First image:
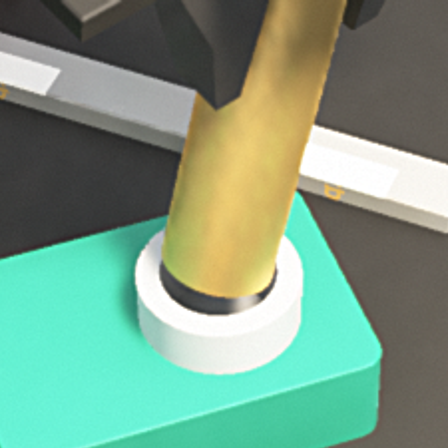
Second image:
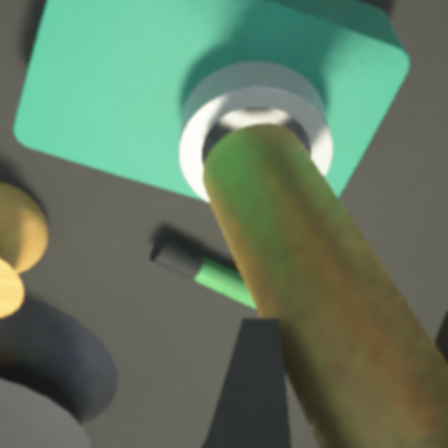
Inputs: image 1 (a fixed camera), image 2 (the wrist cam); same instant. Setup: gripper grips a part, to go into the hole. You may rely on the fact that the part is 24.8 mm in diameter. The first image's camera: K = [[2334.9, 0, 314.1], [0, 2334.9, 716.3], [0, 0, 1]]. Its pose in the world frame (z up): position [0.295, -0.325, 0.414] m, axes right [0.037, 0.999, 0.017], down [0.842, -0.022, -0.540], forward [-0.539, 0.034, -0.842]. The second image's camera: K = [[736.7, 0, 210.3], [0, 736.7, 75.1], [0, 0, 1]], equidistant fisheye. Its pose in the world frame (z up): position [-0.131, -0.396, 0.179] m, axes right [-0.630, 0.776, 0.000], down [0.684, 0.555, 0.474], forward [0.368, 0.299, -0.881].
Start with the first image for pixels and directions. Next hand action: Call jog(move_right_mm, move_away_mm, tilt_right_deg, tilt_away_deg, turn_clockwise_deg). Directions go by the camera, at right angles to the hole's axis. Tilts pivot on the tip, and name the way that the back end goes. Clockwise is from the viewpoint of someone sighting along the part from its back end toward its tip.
jog(0.2, 1.0, -13, -9, 0)
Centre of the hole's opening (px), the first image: (218, 272)
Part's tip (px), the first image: (217, 260)
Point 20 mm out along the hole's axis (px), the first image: (217, 205)
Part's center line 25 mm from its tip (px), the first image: (240, 165)
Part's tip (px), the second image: (253, 168)
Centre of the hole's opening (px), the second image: (256, 155)
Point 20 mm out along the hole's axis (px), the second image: (261, 208)
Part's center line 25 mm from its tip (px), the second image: (292, 238)
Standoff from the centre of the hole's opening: 4.6 mm
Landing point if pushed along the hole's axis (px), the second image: (252, 157)
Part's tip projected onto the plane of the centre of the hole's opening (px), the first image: (217, 275)
